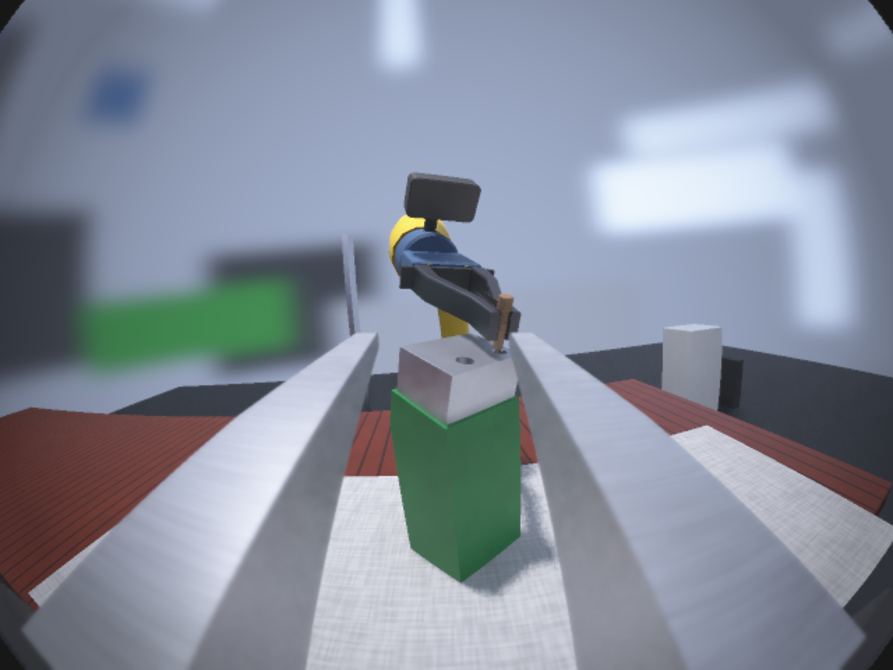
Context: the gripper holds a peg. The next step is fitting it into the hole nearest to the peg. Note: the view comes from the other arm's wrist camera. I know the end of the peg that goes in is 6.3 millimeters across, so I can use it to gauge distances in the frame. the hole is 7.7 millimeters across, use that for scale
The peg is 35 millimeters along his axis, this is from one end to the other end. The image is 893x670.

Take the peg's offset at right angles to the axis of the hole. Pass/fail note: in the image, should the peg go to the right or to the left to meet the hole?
To the right
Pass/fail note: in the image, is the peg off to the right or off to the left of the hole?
Off to the left
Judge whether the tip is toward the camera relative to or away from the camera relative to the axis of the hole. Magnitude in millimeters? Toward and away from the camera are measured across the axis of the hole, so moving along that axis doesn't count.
Unclear from this view: probably between 4 mm toward and 8 mm away. I'd look again from closer, or from another side.
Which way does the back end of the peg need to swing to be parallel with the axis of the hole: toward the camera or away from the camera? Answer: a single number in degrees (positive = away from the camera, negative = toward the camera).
5
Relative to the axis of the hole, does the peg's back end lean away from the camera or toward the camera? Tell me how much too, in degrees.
toward, 5°
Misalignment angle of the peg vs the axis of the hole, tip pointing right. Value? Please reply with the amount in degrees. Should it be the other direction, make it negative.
0
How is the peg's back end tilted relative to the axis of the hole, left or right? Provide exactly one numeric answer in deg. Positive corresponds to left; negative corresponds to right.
0
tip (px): (497, 350)
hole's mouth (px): (499, 351)
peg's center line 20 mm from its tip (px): (502, 319)
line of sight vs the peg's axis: 66°
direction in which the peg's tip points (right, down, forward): [-0.10, 0.92, 0.39]
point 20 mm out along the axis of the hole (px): (505, 320)
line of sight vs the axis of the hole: 71°
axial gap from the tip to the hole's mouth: 1 mm
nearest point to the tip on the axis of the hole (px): (500, 349)
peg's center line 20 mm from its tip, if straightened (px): (502, 318)
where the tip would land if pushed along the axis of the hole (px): (496, 351)
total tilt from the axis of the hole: 5°
